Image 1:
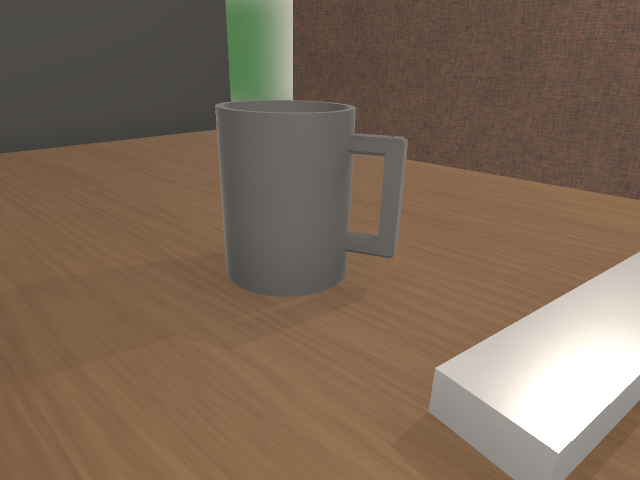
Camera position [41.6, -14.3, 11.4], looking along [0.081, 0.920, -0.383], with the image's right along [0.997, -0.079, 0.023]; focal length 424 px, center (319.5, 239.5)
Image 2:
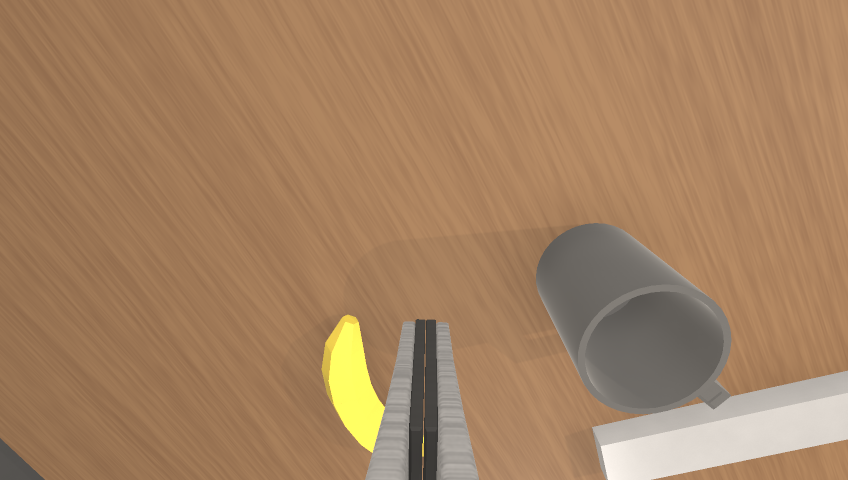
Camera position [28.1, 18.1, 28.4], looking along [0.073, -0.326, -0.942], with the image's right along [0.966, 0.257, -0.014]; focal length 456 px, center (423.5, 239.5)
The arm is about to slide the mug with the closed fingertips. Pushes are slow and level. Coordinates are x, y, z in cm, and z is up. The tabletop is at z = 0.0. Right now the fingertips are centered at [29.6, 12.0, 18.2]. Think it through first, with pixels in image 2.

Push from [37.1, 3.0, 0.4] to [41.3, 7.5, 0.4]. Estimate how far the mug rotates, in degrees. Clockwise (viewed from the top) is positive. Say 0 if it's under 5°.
Center of mass: [620, 308]
Path: [498, 334] to [578, 293]
Looking along the push, its line passes 0.1 cm right of the center of mass.
That leaves almost no lever to turn it.
Answer: 0
